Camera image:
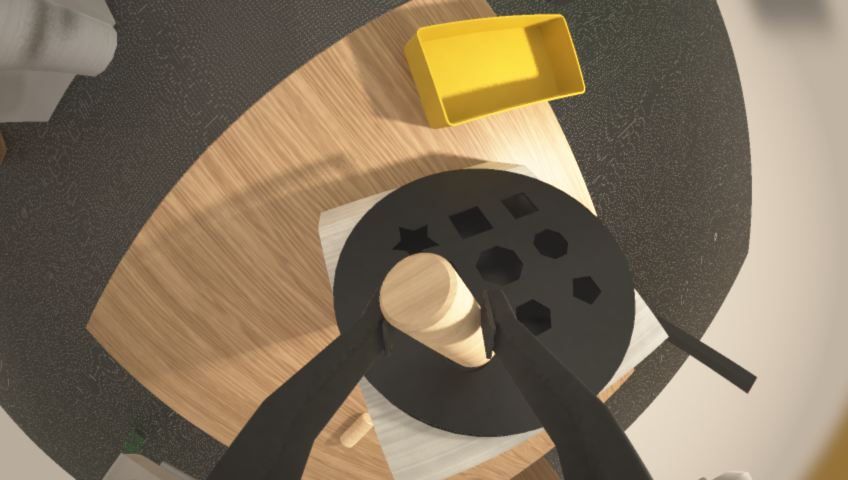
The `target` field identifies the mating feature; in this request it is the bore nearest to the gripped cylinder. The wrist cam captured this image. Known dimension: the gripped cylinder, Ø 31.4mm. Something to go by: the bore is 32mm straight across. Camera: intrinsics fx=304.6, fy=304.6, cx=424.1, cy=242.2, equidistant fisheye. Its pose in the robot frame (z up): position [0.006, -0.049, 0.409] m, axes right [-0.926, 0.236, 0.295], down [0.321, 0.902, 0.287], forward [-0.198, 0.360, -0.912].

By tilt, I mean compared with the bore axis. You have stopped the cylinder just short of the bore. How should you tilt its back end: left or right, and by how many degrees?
Right, 17°
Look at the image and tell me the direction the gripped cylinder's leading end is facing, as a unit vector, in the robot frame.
[-0.35, 0.83, -0.44]
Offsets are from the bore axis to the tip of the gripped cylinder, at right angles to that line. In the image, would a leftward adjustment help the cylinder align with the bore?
Yes
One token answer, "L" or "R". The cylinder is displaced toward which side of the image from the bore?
R
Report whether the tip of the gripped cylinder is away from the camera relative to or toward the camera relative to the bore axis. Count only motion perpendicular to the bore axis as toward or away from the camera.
Toward
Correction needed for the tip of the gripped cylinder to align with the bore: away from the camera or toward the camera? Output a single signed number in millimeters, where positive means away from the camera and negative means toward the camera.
4.1
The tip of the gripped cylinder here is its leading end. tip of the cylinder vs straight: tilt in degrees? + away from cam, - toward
+11°
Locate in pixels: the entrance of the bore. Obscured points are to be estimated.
(468, 348)
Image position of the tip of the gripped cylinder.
(473, 342)
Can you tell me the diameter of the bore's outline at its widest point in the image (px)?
46
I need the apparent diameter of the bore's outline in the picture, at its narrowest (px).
43
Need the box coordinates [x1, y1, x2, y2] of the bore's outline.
[445, 327, 491, 370]
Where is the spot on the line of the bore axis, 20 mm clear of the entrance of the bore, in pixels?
(470, 338)
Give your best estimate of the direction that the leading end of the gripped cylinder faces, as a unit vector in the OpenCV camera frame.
[0.38, 0.51, 0.77]
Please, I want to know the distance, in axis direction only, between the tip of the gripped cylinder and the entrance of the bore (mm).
24.0
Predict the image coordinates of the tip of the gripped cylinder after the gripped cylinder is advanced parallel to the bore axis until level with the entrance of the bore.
(470, 354)
